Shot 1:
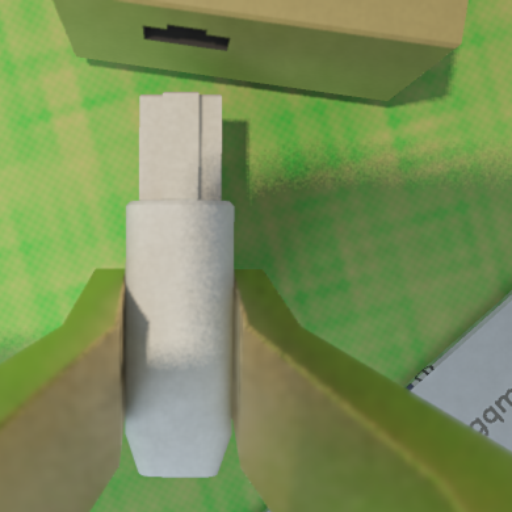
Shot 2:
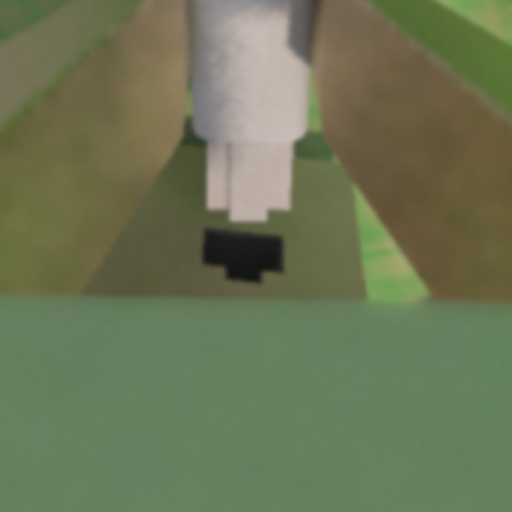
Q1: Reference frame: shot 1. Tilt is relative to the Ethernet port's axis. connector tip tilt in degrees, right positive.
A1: -8

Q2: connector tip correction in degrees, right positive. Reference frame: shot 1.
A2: 8

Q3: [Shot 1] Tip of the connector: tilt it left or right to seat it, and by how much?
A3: Right by 8°

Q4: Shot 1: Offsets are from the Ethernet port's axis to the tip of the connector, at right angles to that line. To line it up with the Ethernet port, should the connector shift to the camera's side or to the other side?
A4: the camera's side

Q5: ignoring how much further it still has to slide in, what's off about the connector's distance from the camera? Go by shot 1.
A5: it's too far
